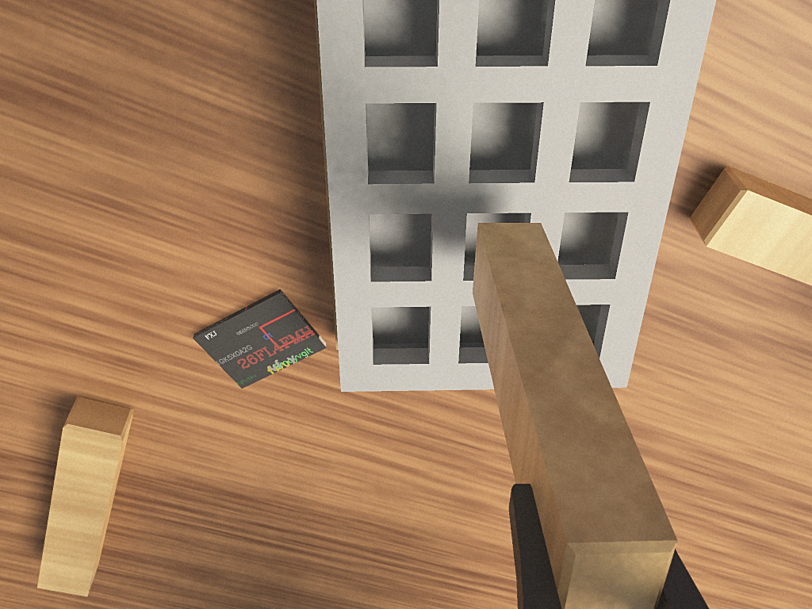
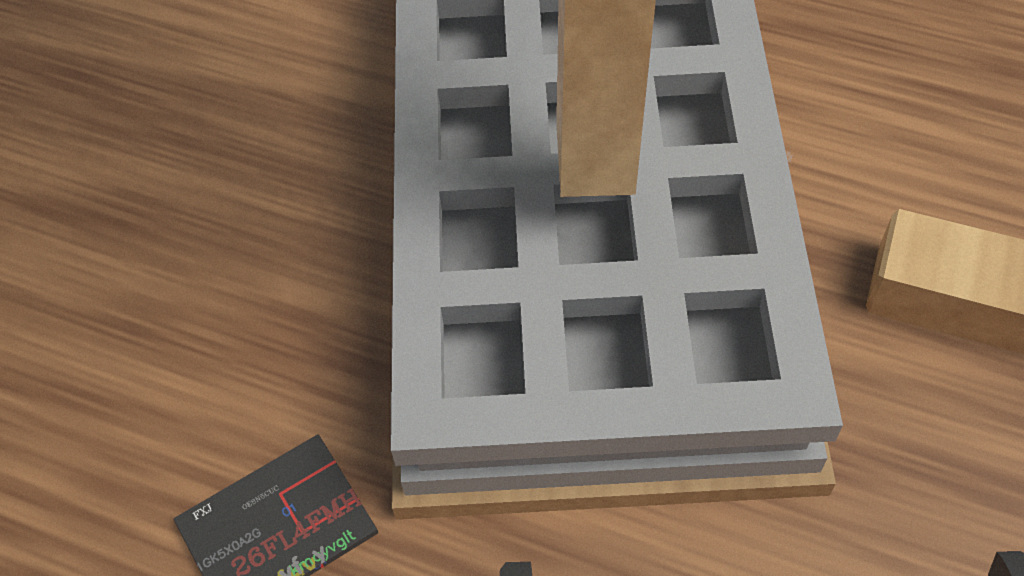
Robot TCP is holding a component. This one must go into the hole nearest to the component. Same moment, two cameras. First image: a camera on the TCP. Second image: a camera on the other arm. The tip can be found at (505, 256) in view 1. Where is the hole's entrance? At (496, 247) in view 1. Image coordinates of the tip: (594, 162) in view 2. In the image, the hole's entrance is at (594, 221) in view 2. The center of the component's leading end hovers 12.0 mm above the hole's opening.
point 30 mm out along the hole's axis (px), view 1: (513, 324)
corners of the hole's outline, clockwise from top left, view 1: (466, 213), (531, 212), (523, 280), (463, 280)
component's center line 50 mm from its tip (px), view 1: (550, 399)
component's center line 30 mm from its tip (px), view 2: (601, 44)
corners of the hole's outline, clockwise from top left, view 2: (553, 184), (628, 180), (638, 260), (559, 265)
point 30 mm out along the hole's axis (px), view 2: (598, 123)
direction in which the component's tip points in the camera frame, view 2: [0.02, 0.58, 0.81]
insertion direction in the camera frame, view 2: [0.04, 0.53, 0.85]
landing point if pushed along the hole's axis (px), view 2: (593, 199)
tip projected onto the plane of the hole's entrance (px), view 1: (498, 229)
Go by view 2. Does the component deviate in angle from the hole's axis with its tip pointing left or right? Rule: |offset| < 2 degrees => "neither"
neither
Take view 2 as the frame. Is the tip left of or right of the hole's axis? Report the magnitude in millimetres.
left, 0.4 mm
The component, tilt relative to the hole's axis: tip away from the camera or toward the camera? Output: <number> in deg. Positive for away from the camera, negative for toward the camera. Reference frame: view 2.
-4
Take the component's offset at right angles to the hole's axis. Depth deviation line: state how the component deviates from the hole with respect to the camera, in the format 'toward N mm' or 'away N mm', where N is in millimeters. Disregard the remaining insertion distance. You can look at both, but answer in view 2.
away 5.2 mm
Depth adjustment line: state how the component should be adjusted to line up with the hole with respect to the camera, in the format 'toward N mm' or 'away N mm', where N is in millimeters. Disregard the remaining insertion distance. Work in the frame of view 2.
toward 5.2 mm
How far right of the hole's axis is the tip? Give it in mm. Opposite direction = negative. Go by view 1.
+1.5
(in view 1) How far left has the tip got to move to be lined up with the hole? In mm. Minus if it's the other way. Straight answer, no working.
+1.5
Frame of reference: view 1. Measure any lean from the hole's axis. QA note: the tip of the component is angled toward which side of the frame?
Left
